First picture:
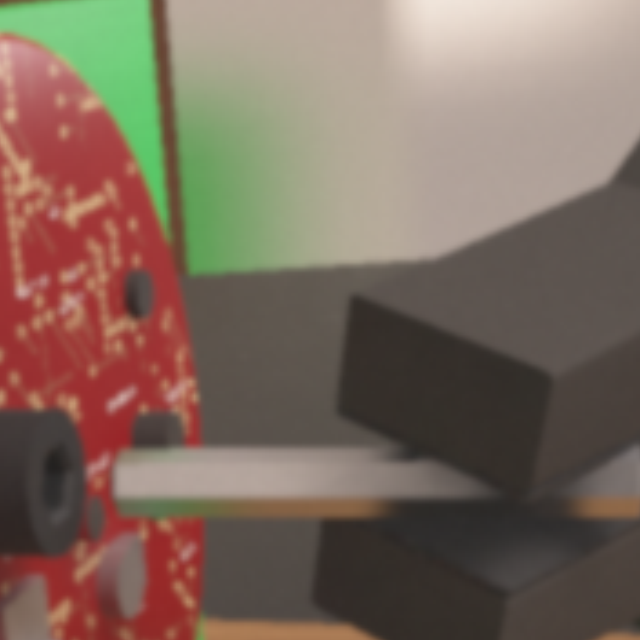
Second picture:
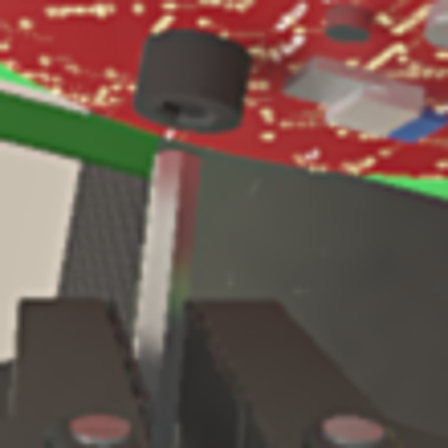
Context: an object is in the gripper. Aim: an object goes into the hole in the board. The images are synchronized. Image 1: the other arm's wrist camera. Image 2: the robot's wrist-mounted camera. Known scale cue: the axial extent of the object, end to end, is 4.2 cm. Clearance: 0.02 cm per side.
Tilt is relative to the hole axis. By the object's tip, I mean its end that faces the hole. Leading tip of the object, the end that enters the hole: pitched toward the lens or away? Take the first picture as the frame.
Toward the lens
